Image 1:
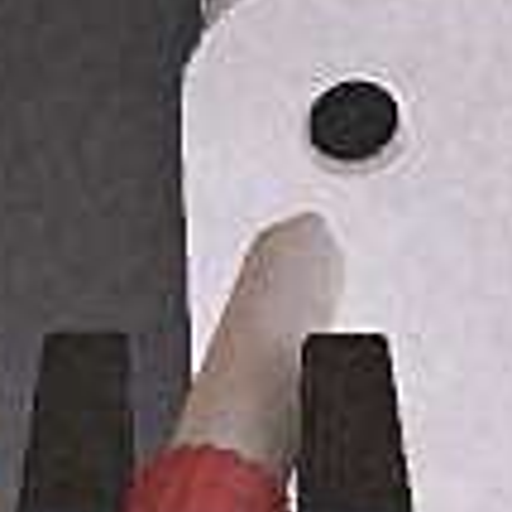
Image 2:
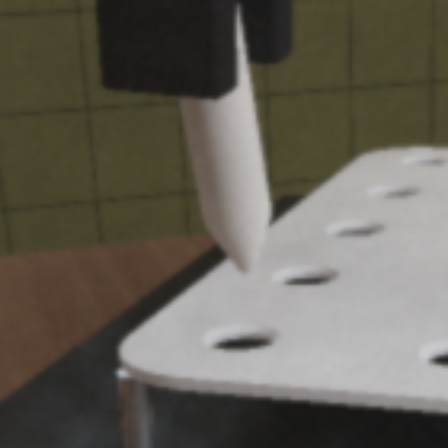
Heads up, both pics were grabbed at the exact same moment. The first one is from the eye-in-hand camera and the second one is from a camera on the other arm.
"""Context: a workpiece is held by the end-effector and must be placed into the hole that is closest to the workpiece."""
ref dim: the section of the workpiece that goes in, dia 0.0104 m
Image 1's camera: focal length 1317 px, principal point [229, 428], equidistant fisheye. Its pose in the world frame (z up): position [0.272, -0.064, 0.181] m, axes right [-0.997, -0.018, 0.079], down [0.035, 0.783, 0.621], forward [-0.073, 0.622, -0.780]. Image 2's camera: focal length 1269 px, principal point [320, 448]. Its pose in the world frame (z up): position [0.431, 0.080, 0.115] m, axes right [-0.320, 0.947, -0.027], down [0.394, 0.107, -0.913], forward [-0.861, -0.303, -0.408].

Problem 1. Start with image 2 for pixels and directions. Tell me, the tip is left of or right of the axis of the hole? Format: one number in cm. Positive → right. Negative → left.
0.15

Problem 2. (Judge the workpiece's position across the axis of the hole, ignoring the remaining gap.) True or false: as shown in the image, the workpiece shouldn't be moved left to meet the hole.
False

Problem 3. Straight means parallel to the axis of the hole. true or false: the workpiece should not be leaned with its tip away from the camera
true

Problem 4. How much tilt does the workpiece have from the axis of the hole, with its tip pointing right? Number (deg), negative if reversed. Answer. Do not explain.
6

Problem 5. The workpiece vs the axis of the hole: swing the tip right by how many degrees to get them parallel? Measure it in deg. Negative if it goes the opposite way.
-6

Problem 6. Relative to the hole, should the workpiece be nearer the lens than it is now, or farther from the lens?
Farther

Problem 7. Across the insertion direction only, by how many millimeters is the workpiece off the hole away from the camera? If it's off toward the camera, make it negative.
-8.0 mm
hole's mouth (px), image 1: [355, 127]
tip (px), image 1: [311, 221]
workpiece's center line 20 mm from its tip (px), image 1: [277, 323]
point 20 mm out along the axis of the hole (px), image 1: [386, 211]
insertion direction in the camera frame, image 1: [-0.08, -0.62, 0.78]
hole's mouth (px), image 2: [241, 337]
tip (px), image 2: [247, 268]
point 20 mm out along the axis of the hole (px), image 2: [235, 219]
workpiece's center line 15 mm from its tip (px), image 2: [231, 183]
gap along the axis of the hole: 1.41 cm
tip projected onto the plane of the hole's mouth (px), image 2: [251, 352]
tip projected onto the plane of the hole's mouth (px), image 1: [295, 162]

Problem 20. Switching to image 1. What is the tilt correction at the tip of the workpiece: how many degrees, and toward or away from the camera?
6° toward the camera
